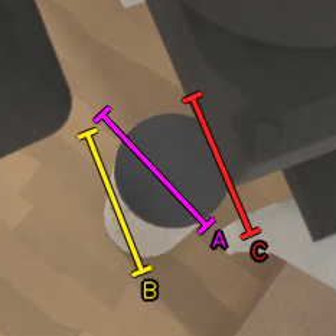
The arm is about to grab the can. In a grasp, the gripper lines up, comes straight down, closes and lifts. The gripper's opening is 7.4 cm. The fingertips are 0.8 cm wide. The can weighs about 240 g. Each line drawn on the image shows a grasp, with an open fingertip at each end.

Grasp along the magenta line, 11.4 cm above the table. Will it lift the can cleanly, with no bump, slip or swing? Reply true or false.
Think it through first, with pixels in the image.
Open fingertips: [102, 114] and [206, 225]
Way in: clear.
The fingers overlap it by 2.0 cm from their tips.
Width at the pads: 5.4 cm
Once gripped, the pads press on it head-on.
Weight: about 240 g
Center of mass: [156, 197], 0.3 cm horizontally from the middle of where it's gripped
The pads can hold that.
Answer: true
